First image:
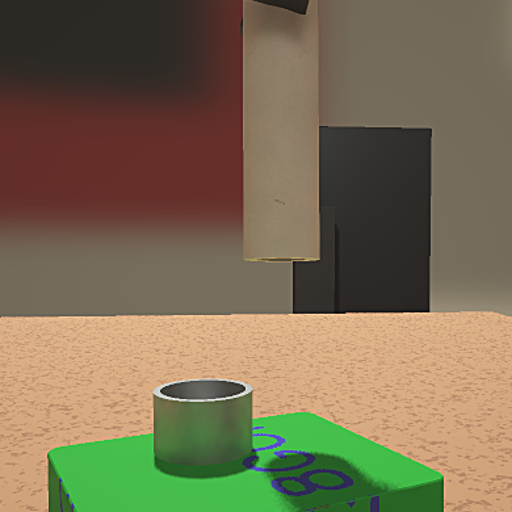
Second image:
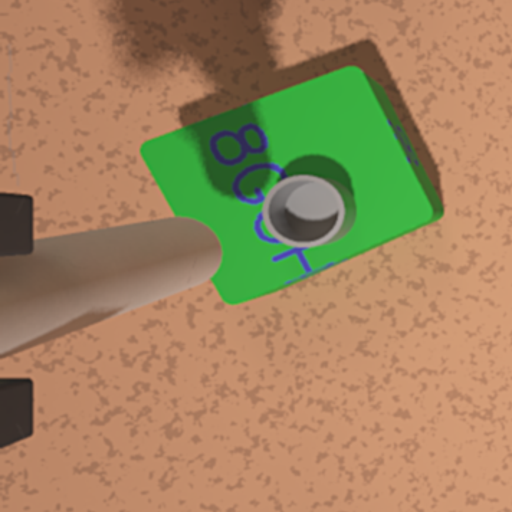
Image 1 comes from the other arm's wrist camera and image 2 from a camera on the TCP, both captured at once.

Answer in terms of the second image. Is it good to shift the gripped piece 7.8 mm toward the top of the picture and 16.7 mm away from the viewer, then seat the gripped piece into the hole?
No. That move goes the wrong way. Tilt the gripped piece's rear end 4.7 degrees toward the top of the picture, pivoting on its tip. Shift the gripped piece 7.8 mm toward the top of the picture and 16.7 mm toward the viewer. Then slide it straight in.

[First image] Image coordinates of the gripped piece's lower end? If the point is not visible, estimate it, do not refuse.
x=281, y=259

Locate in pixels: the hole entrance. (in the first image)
x=203, y=389

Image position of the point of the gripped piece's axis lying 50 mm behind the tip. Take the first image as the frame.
x=280, y=28

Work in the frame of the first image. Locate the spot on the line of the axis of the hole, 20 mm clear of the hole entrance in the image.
x=202, y=289

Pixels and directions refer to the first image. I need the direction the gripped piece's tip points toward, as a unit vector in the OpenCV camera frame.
[0.01, 1.00, -0.03]

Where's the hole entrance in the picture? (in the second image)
x=304, y=211

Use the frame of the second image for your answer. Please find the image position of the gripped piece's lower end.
x=179, y=252

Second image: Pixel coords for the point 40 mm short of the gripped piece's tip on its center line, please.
x=34, y=291

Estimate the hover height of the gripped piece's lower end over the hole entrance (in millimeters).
25.7 mm

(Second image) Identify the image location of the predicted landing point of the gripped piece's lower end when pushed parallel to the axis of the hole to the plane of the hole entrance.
x=235, y=245

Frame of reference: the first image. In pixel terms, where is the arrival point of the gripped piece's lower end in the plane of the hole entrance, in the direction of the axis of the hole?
x=281, y=378

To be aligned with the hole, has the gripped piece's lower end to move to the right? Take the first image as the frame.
No
